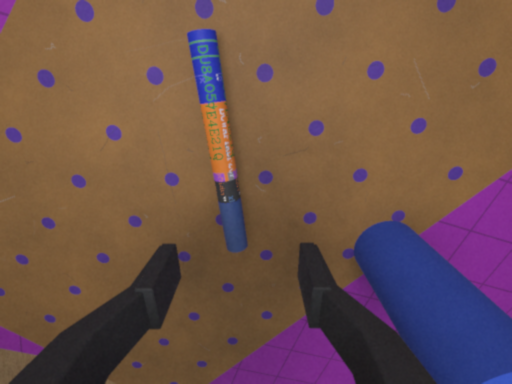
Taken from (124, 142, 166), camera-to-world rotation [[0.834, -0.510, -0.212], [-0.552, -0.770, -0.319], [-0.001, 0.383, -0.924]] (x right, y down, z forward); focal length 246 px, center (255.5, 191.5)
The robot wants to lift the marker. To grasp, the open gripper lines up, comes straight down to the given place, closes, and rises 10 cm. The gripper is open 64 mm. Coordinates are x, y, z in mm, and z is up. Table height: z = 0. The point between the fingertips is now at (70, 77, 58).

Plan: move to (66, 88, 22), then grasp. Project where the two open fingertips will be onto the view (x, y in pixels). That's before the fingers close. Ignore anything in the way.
(178, 216) and (275, 216)

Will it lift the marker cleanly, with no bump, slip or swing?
No

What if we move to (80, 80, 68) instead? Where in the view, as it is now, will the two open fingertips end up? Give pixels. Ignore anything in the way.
(186, 260) and (317, 259)

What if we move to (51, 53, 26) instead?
(193, 266) and (284, 265)

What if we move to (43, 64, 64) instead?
(154, 304) and (269, 304)

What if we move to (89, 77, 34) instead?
(214, 221) and (319, 220)
